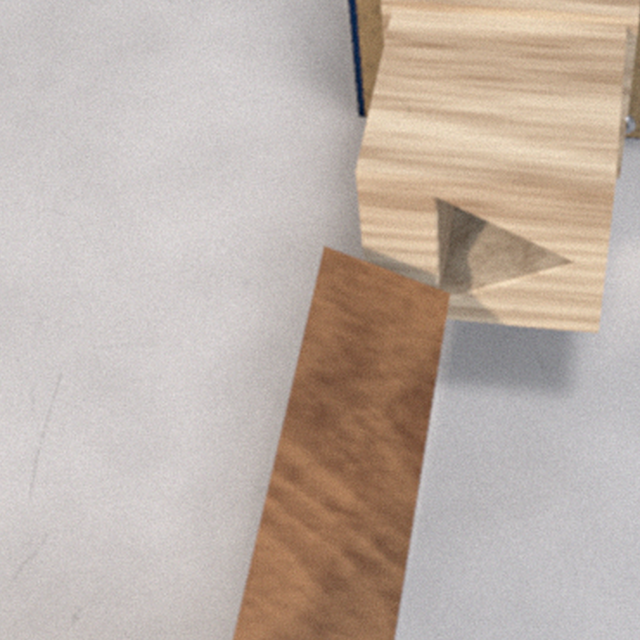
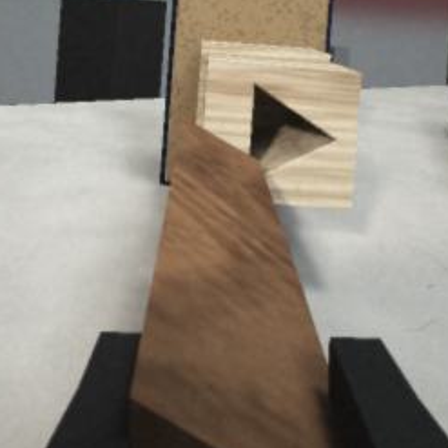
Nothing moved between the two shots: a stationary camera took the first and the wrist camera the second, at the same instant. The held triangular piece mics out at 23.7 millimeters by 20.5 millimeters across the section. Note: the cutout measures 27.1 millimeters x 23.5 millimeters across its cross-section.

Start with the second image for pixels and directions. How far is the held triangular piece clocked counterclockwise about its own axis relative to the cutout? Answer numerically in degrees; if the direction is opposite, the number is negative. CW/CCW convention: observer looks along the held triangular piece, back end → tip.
4
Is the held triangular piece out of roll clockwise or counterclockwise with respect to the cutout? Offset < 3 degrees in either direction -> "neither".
counterclockwise
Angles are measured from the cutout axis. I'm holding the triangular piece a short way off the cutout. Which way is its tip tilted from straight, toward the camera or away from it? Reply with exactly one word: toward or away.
toward
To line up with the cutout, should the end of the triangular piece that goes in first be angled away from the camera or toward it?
away
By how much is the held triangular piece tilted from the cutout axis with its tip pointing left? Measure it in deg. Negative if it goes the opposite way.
-1
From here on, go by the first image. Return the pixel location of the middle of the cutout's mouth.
x=483, y=256
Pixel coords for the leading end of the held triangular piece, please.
x=373, y=289
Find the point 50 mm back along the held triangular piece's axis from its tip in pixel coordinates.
x=321, y=548
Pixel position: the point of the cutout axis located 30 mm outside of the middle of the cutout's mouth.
x=462, y=401
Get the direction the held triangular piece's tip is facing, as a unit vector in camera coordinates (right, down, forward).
[0.13, -0.80, 0.59]
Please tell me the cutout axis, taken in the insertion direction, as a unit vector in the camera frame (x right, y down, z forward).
[0.13, -0.78, 0.61]
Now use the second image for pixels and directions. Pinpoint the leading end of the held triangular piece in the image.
x=208, y=160
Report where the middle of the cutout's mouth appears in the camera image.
x=279, y=135
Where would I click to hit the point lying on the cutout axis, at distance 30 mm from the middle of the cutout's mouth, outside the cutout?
x=301, y=171
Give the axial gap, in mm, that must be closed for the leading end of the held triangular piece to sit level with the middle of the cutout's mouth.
4 mm
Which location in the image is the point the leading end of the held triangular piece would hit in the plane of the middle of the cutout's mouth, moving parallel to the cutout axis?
x=208, y=156
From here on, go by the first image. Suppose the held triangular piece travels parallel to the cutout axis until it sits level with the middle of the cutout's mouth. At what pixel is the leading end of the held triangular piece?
x=376, y=273
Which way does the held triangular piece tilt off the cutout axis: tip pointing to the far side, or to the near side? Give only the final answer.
near side
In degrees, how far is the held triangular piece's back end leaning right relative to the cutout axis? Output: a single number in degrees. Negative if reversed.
0
